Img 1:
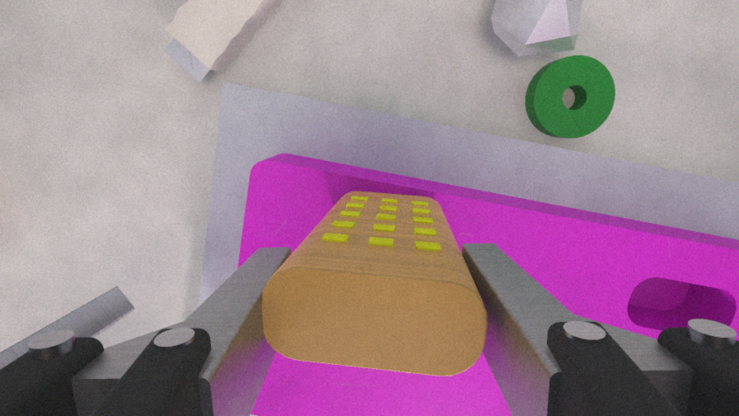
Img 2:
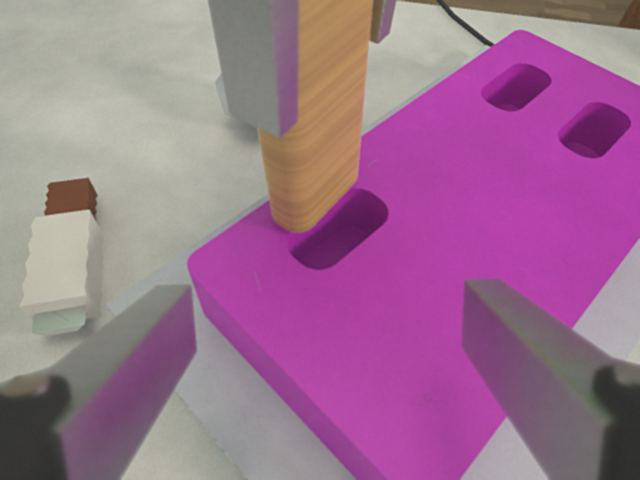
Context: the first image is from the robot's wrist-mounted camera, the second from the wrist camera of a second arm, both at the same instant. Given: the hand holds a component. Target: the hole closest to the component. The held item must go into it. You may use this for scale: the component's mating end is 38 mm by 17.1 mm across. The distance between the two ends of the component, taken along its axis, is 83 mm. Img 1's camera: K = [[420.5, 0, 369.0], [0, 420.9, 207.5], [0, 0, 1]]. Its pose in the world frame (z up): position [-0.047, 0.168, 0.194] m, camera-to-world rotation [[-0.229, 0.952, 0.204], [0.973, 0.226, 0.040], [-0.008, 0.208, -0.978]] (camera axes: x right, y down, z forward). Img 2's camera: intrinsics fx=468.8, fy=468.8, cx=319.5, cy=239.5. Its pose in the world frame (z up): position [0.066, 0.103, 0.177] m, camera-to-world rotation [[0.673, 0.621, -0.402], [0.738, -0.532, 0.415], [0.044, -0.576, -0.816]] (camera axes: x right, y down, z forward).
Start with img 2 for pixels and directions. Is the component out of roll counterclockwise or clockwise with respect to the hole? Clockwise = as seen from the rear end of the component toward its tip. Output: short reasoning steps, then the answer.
Across its tip, its midline runs from (297, 182) to (334, 204)
Matched to the hole, that would run from (299, 180) to (332, 206)
So it's rolled about 7° counterclockwise
Answer: counterclockwise
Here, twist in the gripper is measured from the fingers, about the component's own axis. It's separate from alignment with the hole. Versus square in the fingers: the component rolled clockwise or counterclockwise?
clockwise
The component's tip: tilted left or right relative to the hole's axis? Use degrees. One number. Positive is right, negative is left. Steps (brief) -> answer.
Tip at (315, 193)
50 mm back along its center line: (312, 81)
If it were straight, that would be at (322, 75)
The difference has a component of 9.4 px left
At about 3.6 px/mm, that's 9.4 / 3.6 = 2.6 mm
Its rear end leans asin(2.6 / 50) = 3° that way, so its tip points right
Answer: +3
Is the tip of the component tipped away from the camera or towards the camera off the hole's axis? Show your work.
Tip at (315, 193)
50 mm back along its center line: (312, 81)
If it were straight, that would be at (322, 75)
The difference has a component of 6.3 px towards the camera
At about 2.23 px/mm, that's 6.3 / 2.23 = 2.8 mm
Its rear end leans asin(2.8 / 50) = 3° that way, so its tip points away from the camera
Answer: away
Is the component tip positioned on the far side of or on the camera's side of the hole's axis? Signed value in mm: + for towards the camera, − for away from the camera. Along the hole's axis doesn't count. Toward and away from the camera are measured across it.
-11.7
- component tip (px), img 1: (389, 216)
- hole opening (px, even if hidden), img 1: (374, 251)
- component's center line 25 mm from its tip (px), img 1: (386, 234)
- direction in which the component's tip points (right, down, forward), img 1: [0.08, -0.19, 0.98]
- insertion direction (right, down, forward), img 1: [0.01, -0.21, 0.98]
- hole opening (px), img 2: (339, 226)
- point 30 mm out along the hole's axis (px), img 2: (346, 167)
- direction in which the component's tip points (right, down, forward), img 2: [0.01, 0.53, 0.85]
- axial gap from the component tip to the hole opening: 3.3 mm
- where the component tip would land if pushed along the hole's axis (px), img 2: (315, 199)
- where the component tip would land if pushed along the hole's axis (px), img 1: (389, 214)
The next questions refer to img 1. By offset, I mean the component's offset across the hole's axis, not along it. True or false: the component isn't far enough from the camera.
True
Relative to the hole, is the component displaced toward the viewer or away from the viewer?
Toward the viewer
